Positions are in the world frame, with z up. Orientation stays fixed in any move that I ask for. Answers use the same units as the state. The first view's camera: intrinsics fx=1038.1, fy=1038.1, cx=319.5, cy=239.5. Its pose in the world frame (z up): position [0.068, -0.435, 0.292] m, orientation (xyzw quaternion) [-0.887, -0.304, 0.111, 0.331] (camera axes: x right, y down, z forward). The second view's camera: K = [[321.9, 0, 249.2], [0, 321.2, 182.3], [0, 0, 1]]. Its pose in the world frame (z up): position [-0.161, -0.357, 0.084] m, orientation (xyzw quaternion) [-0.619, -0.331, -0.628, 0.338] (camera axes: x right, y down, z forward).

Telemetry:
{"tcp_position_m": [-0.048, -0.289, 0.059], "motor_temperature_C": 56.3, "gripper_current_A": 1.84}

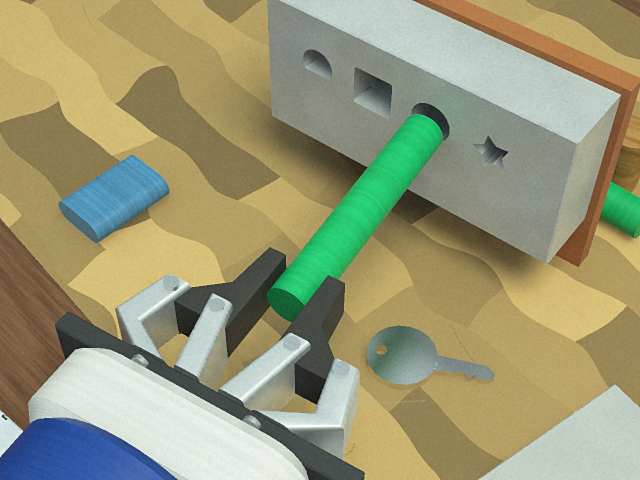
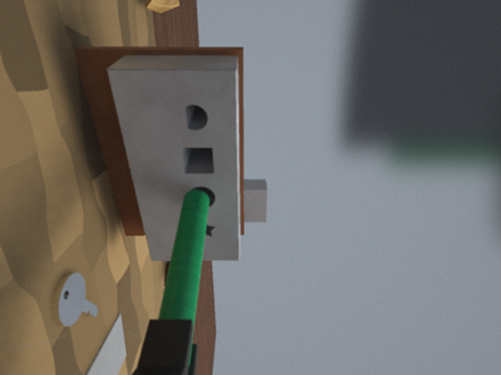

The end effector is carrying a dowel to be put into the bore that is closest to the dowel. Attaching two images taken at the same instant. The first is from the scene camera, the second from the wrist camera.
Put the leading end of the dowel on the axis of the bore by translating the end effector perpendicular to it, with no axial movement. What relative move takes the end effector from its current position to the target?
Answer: [0.001, 0.000, 0.002]
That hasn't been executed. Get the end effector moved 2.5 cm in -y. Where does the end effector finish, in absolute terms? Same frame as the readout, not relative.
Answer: [-0.048, -0.314, 0.059]
